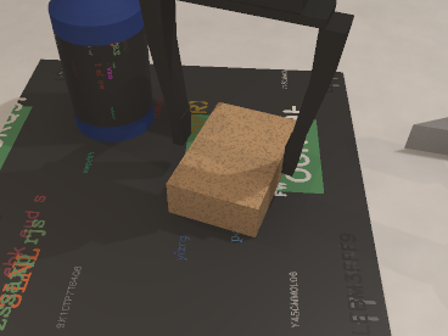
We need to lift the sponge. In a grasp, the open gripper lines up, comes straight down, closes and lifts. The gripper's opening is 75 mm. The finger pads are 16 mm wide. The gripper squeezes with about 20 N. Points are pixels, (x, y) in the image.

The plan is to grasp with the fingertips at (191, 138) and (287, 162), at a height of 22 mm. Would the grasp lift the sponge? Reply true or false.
true
